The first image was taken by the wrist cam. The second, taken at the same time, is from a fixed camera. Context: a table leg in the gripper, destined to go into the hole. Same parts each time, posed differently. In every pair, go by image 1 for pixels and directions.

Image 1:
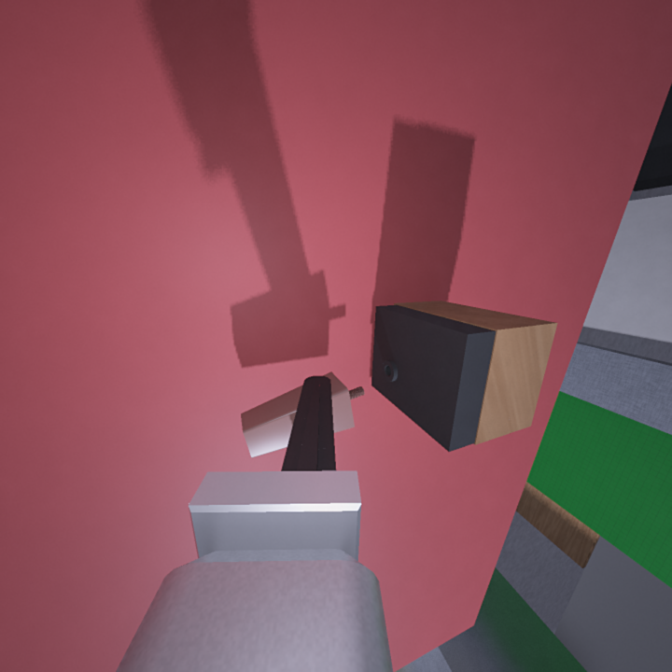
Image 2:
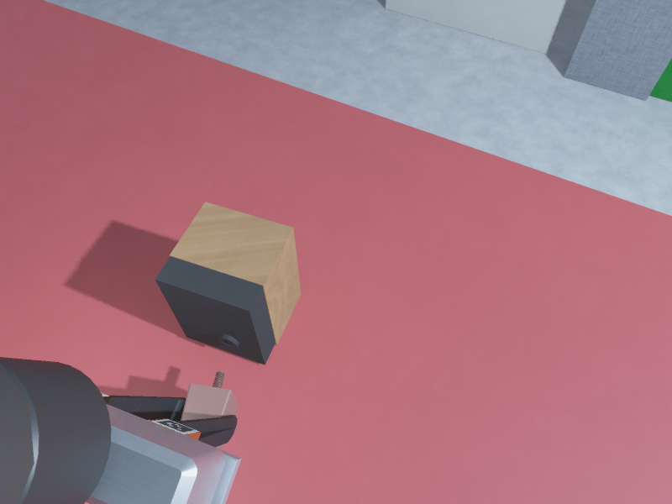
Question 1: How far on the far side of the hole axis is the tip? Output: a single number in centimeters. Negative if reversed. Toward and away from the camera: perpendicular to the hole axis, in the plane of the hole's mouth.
-0.13
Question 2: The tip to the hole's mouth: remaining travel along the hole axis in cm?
2.19 cm

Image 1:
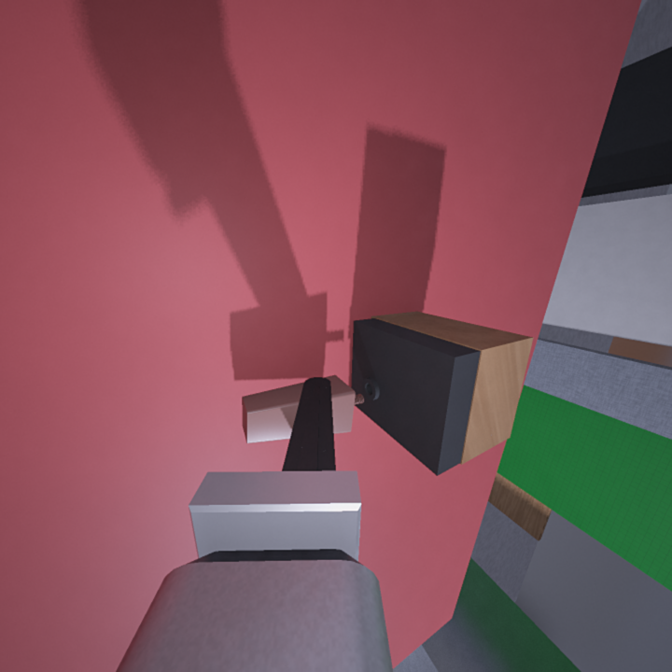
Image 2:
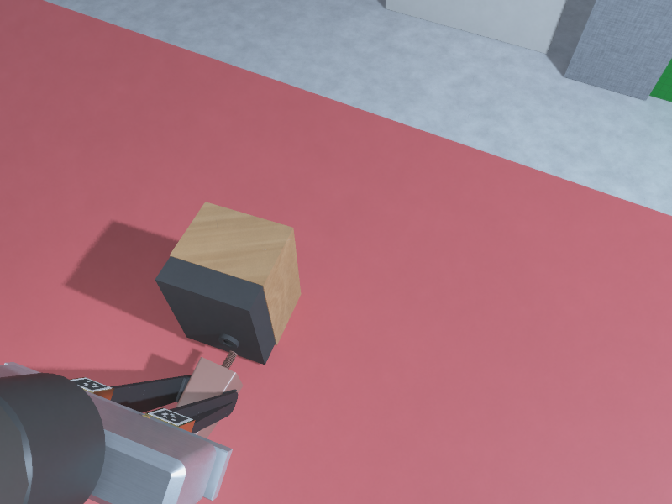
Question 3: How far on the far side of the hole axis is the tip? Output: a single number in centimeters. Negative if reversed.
0.48
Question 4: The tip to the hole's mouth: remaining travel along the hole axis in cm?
0.43 cm
